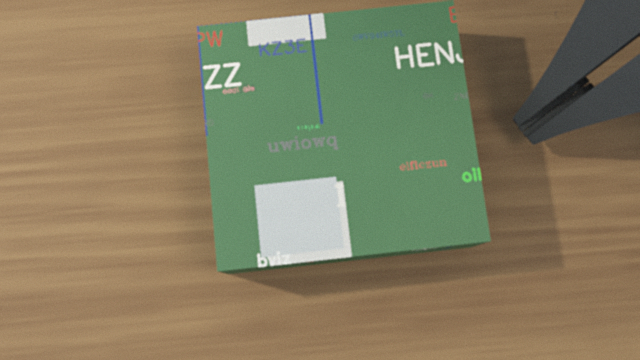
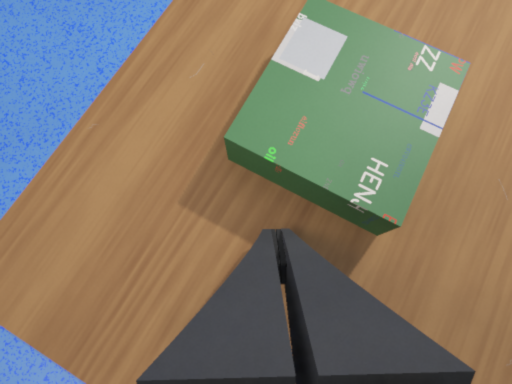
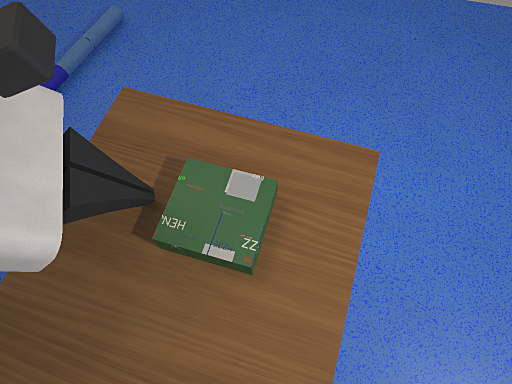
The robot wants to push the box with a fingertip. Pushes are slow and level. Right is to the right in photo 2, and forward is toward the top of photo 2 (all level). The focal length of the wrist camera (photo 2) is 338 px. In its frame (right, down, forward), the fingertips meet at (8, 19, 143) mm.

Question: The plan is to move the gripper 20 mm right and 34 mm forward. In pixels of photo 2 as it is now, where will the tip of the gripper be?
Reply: (318, 162)

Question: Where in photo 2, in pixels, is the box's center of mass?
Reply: (343, 113)

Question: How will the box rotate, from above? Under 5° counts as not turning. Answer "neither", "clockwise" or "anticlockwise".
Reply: neither
